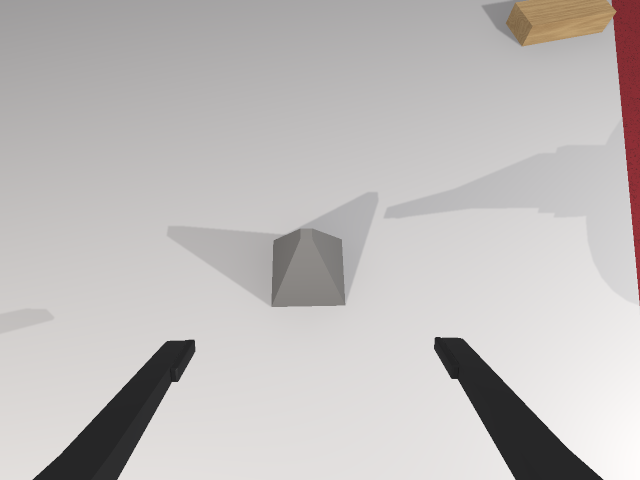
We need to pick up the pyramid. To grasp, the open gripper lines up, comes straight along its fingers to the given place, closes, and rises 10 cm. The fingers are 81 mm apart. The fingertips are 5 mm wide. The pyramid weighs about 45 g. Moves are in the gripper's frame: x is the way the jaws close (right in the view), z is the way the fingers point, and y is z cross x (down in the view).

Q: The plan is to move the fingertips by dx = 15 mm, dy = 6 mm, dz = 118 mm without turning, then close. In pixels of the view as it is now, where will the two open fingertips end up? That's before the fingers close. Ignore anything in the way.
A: (274, 261) and (403, 260)

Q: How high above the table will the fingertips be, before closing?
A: 20 mm

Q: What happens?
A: It's held firmly, and lifts cleanly.
